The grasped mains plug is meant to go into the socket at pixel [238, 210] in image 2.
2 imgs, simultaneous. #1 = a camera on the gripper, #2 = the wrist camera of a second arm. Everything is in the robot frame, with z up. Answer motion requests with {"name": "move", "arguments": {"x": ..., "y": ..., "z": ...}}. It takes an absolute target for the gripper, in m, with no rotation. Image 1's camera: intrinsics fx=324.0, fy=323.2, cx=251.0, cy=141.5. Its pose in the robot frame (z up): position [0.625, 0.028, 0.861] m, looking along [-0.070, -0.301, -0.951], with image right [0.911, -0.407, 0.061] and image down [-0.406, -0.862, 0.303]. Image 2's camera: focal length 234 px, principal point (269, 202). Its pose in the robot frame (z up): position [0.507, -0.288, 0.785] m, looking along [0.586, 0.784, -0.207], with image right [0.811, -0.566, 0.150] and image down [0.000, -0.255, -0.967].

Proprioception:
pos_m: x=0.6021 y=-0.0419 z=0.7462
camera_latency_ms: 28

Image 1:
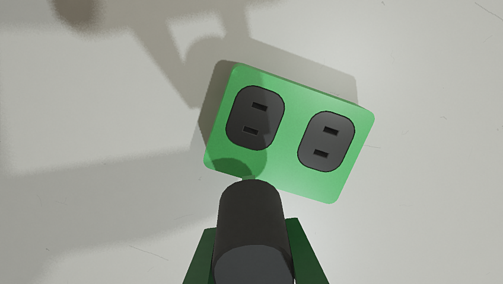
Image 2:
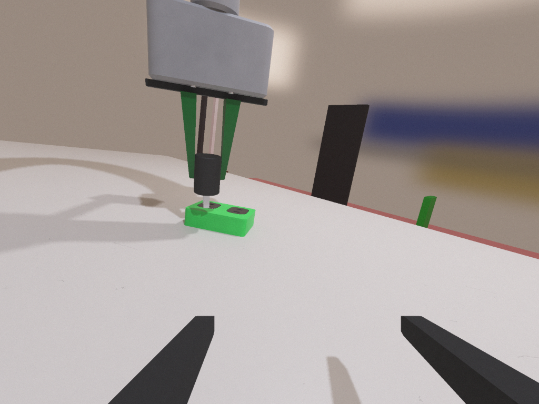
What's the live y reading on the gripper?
-0.0419

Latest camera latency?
28 ms

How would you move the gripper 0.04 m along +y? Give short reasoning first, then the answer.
Now at x=0.6021 y=-0.0419 z=0.7462
Move by x=0.0000 y=0.0400 z=0.0000
x: 0.6021 + 0.0000 = 0.6021
y: -0.0419 + 0.0400 = -0.0019
z: 0.7462 + 0.0000 = 0.7462
=> {"name": "move", "arguments": {"x": 0.6021, "y": -0.0019, "z": 0.7462}}
